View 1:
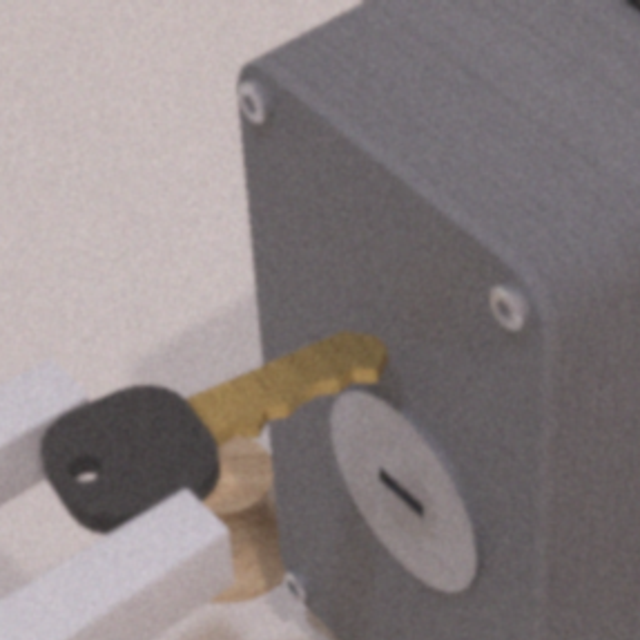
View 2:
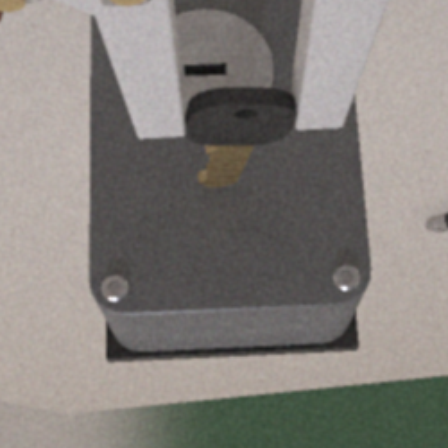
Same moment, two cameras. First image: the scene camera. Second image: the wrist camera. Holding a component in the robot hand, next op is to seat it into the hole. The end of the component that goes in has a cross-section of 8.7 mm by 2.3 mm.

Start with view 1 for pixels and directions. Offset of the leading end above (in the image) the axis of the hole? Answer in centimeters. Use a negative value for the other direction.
1.67
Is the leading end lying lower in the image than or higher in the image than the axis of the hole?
Higher
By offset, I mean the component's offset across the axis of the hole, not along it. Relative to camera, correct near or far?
Far
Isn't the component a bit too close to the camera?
Yes
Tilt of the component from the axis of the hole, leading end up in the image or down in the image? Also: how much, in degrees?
Down, 7 degrees
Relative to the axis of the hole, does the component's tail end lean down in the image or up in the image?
Up
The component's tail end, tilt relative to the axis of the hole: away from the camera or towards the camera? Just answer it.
Away
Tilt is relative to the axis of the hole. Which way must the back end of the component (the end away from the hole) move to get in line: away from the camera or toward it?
Toward it
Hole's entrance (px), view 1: (401, 492)
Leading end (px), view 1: (383, 349)
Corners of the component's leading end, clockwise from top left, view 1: (377, 336), (388, 348), (388, 362), (378, 349)
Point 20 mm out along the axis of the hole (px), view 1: (280, 569)
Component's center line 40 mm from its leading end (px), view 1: (88, 476)
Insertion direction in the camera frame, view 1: [0.79, -0.49, 0.37]
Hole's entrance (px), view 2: (205, 69)
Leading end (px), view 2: (213, 182)
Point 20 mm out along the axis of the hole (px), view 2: (202, 26)
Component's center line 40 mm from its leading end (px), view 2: (245, 105)
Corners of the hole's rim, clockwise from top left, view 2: (183, 64), (226, 63), (226, 75), (184, 76)
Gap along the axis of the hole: 0.14 cm
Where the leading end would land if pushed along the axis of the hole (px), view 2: (214, 184)
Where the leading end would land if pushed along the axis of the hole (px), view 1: (392, 343)
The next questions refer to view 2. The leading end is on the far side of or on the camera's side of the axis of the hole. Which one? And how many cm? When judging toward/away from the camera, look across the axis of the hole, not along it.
Camera's side, 2.67 cm
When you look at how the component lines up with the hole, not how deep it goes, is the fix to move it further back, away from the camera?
Yes
